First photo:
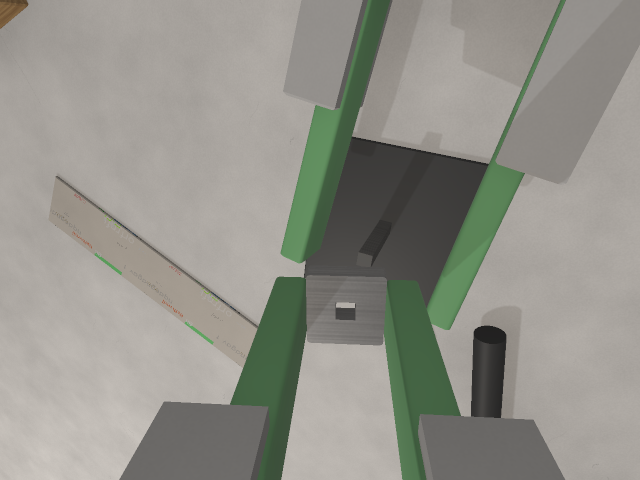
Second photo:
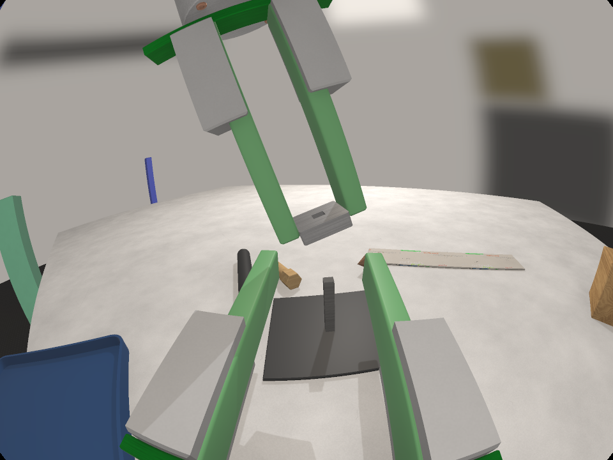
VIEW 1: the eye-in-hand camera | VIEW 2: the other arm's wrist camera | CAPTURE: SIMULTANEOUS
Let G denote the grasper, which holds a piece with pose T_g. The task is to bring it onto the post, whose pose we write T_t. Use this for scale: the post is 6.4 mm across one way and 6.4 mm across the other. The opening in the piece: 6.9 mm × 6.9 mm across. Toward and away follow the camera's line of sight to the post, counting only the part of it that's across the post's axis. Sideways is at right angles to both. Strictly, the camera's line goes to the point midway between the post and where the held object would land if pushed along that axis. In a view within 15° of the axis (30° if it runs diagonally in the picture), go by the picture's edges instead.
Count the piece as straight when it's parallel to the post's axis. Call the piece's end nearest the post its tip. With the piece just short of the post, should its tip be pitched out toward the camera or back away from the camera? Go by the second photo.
Out toward the camera
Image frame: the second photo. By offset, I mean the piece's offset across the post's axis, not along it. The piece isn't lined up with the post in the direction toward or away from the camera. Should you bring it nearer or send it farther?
Farther
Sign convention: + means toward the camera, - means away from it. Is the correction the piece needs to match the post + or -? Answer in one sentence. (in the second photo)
The correction is -.
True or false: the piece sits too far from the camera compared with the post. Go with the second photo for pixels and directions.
False
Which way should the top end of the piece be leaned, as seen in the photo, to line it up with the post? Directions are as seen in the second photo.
Right
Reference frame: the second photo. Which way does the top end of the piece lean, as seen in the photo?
Left
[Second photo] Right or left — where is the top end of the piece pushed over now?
It is pushed over to the left.
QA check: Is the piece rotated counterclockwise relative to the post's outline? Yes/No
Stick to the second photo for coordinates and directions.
Yes
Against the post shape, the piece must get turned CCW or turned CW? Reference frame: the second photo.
CW
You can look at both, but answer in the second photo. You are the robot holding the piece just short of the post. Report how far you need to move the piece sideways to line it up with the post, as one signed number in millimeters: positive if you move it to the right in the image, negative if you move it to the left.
+2.0 mm
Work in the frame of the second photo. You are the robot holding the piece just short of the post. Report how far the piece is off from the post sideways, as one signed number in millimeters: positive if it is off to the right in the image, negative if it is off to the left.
-2.0 mm
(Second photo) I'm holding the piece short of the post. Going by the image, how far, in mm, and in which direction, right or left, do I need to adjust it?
2.0 mm, right
